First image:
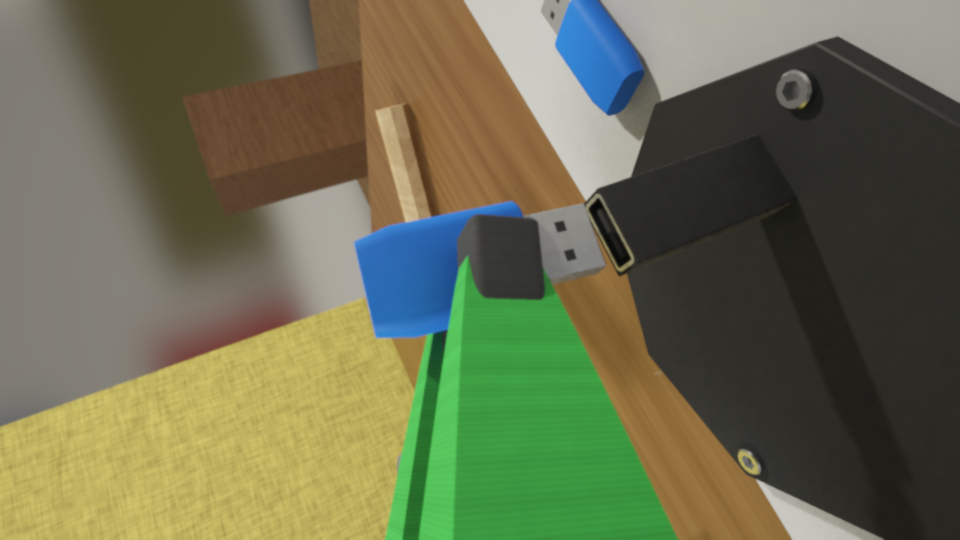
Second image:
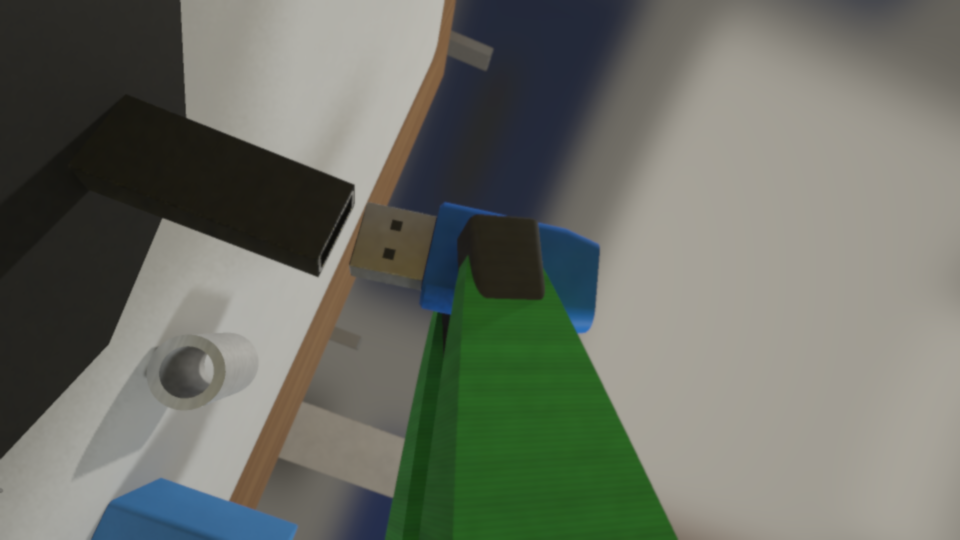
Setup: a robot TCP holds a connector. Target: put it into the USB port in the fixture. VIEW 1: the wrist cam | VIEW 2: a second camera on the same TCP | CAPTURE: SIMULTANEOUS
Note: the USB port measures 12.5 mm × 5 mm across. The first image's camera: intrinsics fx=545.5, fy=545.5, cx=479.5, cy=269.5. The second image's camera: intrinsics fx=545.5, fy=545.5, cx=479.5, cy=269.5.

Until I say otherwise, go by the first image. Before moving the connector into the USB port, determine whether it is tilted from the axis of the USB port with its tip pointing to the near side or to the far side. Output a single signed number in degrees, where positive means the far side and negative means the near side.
-6
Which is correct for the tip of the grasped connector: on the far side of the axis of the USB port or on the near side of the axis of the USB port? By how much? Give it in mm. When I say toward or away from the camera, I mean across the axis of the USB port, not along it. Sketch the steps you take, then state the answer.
The first image: tip at (591, 238), USB port at (609, 232)
The second image: tip at (358, 238), USB port at (336, 231)
Let g be the gap along the axis, d the offset away from the first image's camera, and s the offset downward in the first image
s ≈ -0.2 mm
In the first image it looks 3.2 mm out along the axis: 0.84 g + 0.55 d = 3.2
In the second image it looks 3.7 mm out along the axis: 0.98 g - 0.15 d - 0.11 s = 3.7
Solving: g = 3.8 mm, d = 0.1 mm
Answer: far side, 0.1 mm
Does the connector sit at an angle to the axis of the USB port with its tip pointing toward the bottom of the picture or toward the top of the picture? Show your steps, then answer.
Tip at (591, 238)
30 mm back along its center line: (424, 275)
If it were straight, that would be at (434, 296)
The difference has a component of 23.5 px toward the top of the picture
At about 6.24 px/mm, that's 23.5 / 6.24 = 3.8 mm
Its rear end leans asin(3.8 / 30) = 7° that way, so its tip points toward the bottom of the picture
Answer: down
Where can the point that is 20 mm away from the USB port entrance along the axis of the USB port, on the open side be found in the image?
(511, 269)
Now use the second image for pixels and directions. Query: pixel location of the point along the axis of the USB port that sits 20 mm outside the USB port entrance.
(450, 275)
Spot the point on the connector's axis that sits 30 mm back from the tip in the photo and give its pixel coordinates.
(535, 275)
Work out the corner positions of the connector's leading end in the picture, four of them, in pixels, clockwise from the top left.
(367, 200), (368, 214), (350, 276), (348, 265)
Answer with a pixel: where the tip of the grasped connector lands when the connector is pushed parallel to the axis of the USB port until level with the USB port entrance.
(337, 230)
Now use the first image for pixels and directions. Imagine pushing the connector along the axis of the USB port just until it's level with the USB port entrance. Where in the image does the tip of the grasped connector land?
(608, 232)
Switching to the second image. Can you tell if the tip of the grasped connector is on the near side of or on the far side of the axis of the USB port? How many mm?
0.0 mm
